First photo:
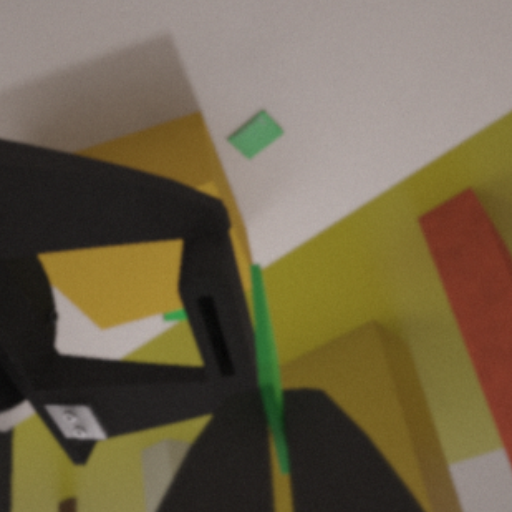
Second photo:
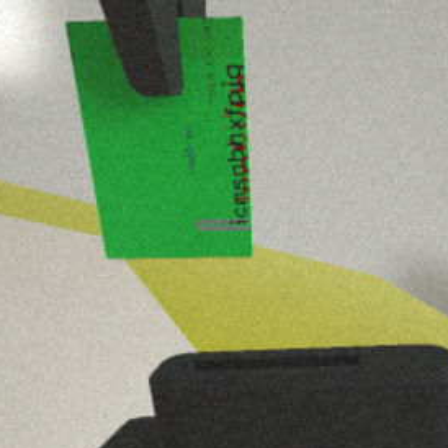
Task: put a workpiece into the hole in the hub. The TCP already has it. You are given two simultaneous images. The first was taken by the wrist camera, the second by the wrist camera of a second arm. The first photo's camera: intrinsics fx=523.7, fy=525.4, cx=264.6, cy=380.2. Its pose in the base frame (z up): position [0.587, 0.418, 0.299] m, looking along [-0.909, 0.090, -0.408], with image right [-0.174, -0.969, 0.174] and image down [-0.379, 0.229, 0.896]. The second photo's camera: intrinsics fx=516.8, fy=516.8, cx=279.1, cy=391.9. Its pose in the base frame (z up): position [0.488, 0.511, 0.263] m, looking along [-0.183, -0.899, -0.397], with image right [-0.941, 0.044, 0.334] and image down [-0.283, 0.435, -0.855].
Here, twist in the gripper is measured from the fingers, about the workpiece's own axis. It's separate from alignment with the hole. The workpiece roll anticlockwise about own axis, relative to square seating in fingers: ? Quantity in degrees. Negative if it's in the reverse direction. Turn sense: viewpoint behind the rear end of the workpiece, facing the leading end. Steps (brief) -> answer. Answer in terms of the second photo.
Across its leading end, its midline runs from (108, 258) to (253, 255)
Square in the fingers, that would run from (111, 256) to (252, 257)
So it's rolled about 7° anticlockwise
Answer: 7
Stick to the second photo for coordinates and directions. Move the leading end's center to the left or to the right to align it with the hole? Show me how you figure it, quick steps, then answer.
Leading end at (180, 256), hole at (276, 362)
Gap along the axis ≈ 13.2 mm
Pushed straight in, it lands at (190, 331)
Its miss has a component of 81.7 px to the left
Scale that way ≈ 6.09 px/mm
Offset = 81.7 / 6.09 = 13.4 mm
Answer: Right
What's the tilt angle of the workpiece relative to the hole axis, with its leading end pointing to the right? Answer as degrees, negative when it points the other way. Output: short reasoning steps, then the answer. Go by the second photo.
Leading end at (180, 256)
20 mm back along its center line: (165, 119)
If it were straight, that would be at (162, 119)
The difference has a component of 3.4 px to the right
At about 6.9 px/mm, that's 3.4 / 6.9 = 0.5 mm
Its rear end leans asin(0.5 / 20) = 1° that way, so its leading end points to the left
Answer: -1
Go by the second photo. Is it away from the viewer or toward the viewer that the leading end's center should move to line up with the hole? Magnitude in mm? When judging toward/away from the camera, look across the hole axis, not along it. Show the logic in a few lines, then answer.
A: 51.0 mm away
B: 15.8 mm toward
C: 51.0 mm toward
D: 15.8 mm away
The second photo: leading end at (180, 256), hole at (276, 362)
The first photo: leading end at (264, 312), hole at (216, 339)
Let g be the gap along the axis, d the offset away from the second photo's camera, and s the offset to the right in the second photo
s ≈ -13.4 mm
In the second photo it looks 18.1 mm out along the axis: 0.91 g + 0.42 d + 0.04 s = 18.1
In the first photo it looks 9.7 mm across the axis (right is positive): 0.93 d + 0.37 s = 9.7
Solving: g = 13.2 mm, d = 15.8 mm
Answer: B
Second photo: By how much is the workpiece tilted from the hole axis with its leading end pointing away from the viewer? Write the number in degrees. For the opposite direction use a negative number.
0
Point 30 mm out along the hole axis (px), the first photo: (215, 432)
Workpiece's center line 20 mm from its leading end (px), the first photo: (272, 381)
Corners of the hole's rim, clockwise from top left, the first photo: (195, 298), (211, 295), (235, 374), (221, 377)
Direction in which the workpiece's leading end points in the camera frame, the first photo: [-0.07, -0.71, 0.70]
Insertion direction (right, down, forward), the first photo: [-0.05, -0.70, 0.72]
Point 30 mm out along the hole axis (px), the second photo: (264, 144)
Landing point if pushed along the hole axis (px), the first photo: (261, 276)
